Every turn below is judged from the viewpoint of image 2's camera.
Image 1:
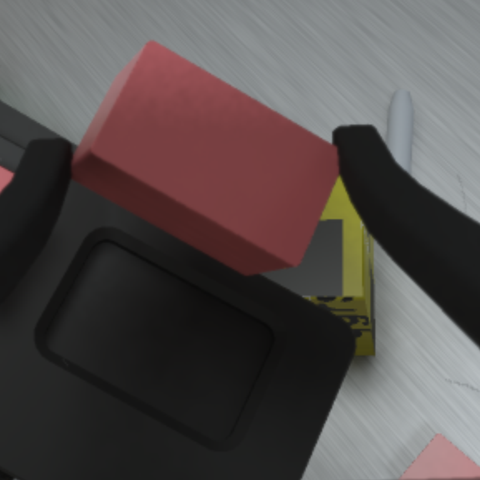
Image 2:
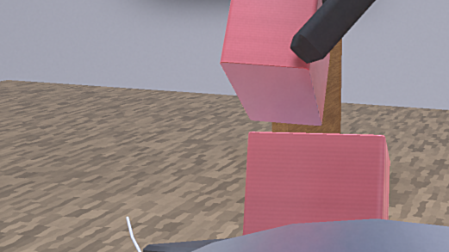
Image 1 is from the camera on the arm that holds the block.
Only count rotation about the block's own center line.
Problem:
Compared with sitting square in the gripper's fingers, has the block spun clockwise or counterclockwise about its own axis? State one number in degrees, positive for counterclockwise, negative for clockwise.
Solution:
29
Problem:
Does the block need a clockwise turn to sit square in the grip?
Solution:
Yes
